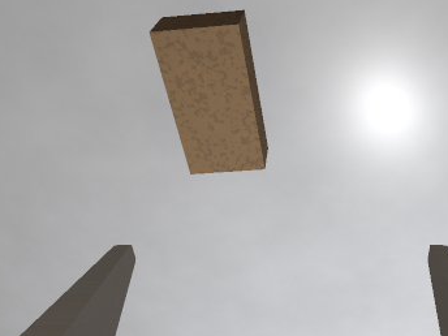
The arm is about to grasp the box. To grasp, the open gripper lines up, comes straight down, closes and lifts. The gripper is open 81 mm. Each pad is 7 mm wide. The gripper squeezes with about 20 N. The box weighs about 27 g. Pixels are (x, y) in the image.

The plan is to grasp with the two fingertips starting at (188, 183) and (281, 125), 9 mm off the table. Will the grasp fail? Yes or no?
Yes
